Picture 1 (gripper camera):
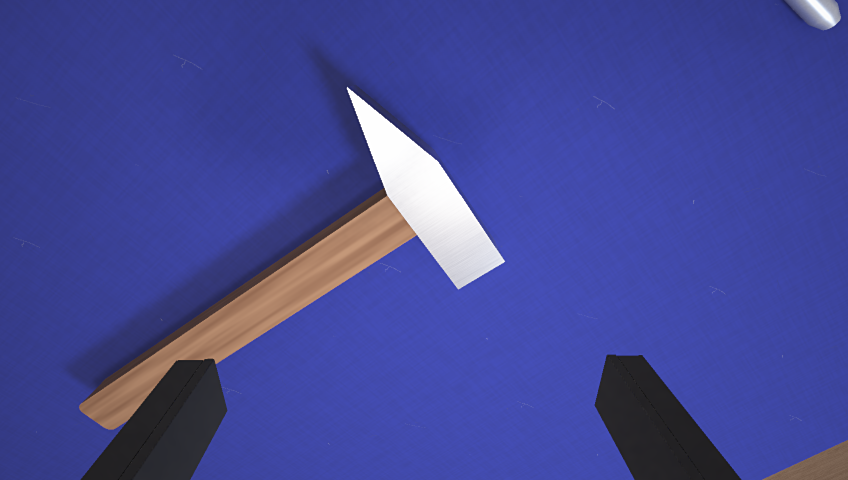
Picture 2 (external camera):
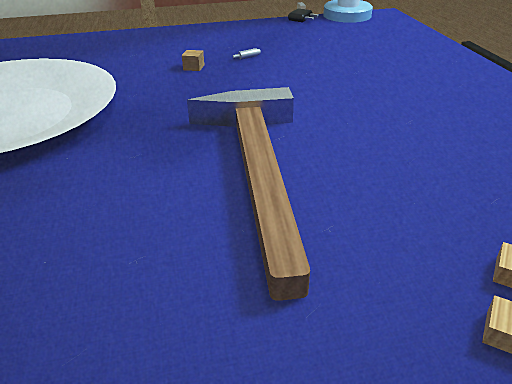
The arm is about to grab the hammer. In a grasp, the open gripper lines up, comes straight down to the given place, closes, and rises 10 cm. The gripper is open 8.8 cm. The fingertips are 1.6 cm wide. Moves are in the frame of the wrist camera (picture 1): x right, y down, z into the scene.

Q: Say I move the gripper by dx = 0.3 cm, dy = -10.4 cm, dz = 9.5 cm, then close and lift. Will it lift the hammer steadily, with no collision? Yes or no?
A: No

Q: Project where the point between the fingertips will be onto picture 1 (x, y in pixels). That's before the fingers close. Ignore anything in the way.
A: [424, 90]

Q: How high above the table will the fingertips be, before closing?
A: 2.0 cm
